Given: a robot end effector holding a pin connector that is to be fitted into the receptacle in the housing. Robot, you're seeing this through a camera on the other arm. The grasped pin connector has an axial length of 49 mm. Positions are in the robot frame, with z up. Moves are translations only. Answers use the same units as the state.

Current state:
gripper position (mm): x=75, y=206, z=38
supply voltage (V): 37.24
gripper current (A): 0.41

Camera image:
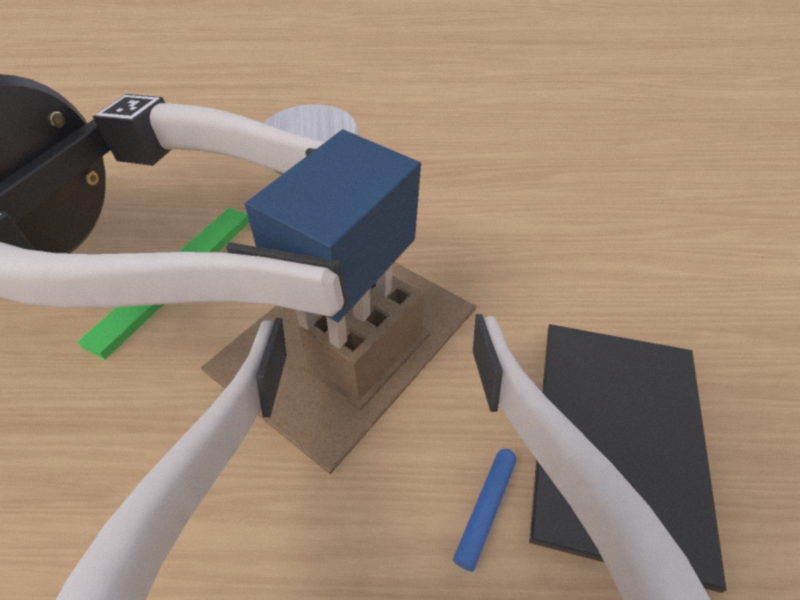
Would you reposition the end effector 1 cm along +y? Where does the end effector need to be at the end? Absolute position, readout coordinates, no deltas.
x=75, y=216, z=38
